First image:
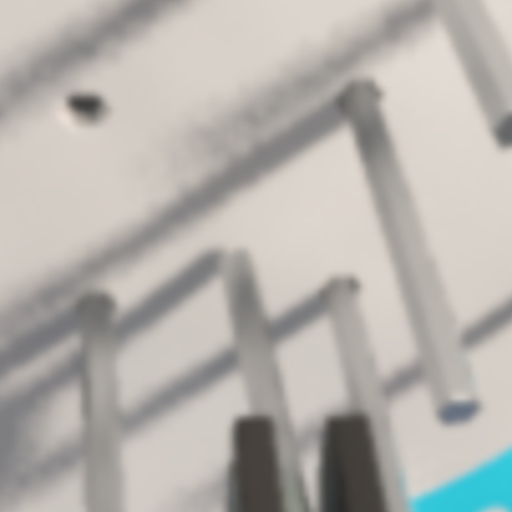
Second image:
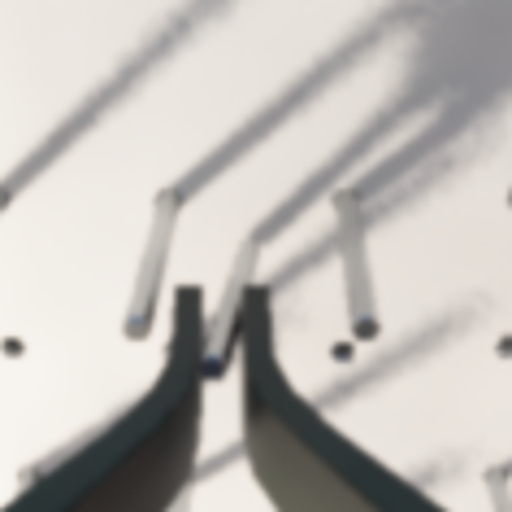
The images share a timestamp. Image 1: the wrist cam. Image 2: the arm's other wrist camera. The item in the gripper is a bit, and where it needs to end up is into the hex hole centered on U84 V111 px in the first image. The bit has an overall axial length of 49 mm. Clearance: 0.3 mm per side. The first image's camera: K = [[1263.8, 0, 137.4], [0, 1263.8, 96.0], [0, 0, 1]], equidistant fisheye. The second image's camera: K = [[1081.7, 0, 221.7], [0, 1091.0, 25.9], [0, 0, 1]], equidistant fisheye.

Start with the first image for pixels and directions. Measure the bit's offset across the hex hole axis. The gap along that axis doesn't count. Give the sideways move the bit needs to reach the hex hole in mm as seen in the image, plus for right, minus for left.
-14.8 mm
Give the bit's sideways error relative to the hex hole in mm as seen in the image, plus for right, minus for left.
+14.8 mm
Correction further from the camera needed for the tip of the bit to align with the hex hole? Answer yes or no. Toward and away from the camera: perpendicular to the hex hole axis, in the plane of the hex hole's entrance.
No
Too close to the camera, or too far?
Too far.
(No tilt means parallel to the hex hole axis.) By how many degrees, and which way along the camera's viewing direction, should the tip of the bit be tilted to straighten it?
7° away from the camera
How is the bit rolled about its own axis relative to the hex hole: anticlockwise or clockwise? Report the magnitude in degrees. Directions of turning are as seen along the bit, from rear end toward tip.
Hard to tell from this view: probably between 26 degrees clockwise and 12 degrees anticlockwise. I'd look again from closer, or from another side.
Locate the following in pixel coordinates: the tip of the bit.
[235, 257]
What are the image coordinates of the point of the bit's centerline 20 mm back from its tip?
[266, 401]
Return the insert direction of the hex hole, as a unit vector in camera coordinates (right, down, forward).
[-0.05, -0.58, 0.81]
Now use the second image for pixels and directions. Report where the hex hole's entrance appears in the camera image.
[344, 351]
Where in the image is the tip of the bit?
[248, 249]
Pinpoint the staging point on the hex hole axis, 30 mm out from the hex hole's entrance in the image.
[353, 450]
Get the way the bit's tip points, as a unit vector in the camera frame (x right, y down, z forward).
[0.11, -0.11, 0.99]
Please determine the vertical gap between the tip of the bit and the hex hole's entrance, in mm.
1.5
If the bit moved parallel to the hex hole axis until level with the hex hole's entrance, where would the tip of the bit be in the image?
[249, 245]
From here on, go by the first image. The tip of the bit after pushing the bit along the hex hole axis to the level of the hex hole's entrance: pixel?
[234, 248]
